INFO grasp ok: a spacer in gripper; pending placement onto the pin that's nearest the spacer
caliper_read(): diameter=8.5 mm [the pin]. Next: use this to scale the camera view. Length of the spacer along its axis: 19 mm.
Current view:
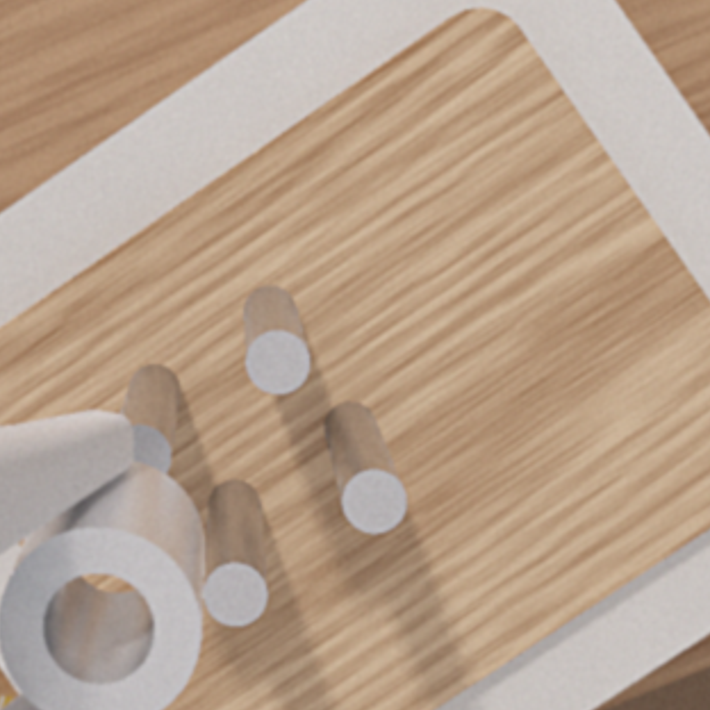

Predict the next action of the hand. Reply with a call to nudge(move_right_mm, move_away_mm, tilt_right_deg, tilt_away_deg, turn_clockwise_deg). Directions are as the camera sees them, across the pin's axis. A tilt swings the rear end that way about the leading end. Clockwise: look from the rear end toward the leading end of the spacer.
nudge(0.1, 0.5, 0, 0, 0)
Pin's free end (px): (139, 456)
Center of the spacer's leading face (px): (117, 545)
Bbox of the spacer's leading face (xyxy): [31, 458, 205, 631]
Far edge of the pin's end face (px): (132, 486)
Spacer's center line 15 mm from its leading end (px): (103, 608)
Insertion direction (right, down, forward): [0.04, -0.02, 1.00]
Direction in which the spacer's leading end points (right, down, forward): [0.04, -0.03, 1.00]
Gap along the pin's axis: 31 mm
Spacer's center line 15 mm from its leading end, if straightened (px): (103, 607)
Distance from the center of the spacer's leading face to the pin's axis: 0 mm
